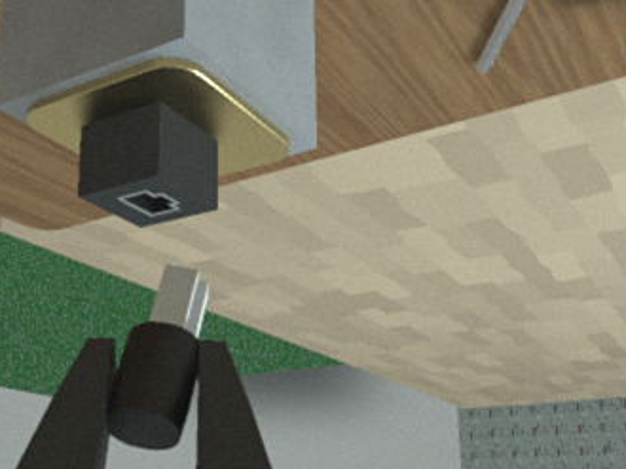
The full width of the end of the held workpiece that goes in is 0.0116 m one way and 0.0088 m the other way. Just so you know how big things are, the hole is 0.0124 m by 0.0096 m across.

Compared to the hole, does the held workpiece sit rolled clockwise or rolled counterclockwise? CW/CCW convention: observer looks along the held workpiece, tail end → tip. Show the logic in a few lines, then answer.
Across its tip, its midline runs from (160, 281) to (202, 288)
Matched to the hole, that would run from (163, 289) to (199, 280)
So it's rolled about 34° clockwise
=> Clockwise
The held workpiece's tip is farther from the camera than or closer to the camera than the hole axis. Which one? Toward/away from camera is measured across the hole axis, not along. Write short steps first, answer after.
Tip at (181, 284), hole at (148, 203)
Gap along the axis ≈ 31.3 mm
Pushed straight in, it lands at (183, 141)
Its miss has a component of 62.5 px closer to the camera
Scale that way ≈ 1.77 px/mm
Offset = 62.5 / 1.77 = 35.3 mm
=> Closer
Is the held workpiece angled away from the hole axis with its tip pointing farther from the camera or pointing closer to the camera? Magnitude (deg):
Farther, 23 degrees
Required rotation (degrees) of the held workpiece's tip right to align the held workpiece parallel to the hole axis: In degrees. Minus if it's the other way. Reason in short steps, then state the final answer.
Tip at (181, 284)
30 mm back along its center line: (148, 408)
If it were straight, that would be at (179, 433)
The difference has a component of 31.8 px left
At about 5.33 px/mm, that's 31.8 / 5.33 = 6.0 mm
Its tail end leans asin(6.0 / 30) = 12° that way, so its tip points right
=> -12
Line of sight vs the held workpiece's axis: 51 degrees
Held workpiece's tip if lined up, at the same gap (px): (145, 325)
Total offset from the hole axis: 36.1 mm
